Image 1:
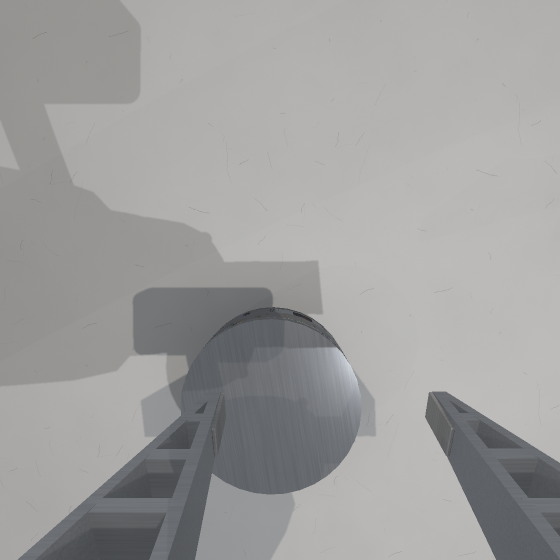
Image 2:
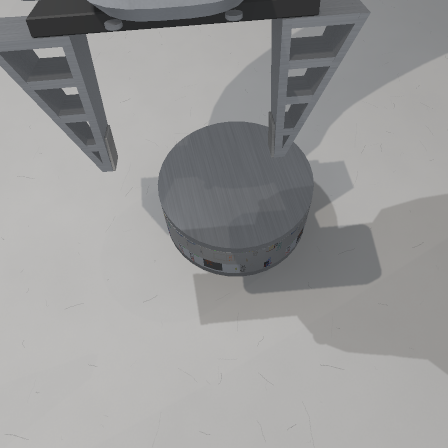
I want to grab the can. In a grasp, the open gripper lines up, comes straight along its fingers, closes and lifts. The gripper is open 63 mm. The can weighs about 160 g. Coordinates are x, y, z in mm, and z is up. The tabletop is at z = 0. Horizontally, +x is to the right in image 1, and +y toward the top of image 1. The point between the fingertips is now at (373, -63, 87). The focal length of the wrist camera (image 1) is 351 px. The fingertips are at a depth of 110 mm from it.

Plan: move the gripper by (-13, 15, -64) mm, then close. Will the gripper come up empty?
Yes

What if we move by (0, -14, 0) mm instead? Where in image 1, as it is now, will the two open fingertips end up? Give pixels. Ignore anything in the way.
(225, 448) and (425, 447)

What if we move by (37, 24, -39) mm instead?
(329, 310) and (480, 309)

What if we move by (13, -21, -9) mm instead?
(268, 453) and (452, 452)

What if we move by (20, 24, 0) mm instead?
(290, 329) and (496, 328)

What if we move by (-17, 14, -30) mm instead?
(195, 337) and (354, 337)

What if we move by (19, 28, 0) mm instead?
(285, 316) and (491, 315)
